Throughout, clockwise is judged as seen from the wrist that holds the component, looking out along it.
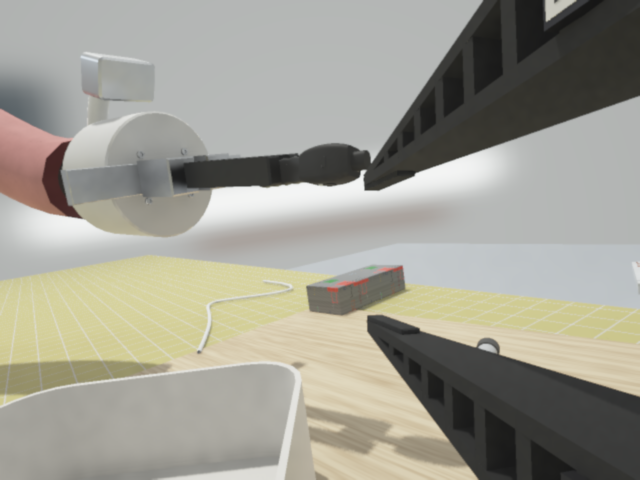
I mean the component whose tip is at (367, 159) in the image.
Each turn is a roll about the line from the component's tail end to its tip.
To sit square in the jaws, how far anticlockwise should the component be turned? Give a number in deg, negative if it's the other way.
-16
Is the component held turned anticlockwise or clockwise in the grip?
Anticlockwise
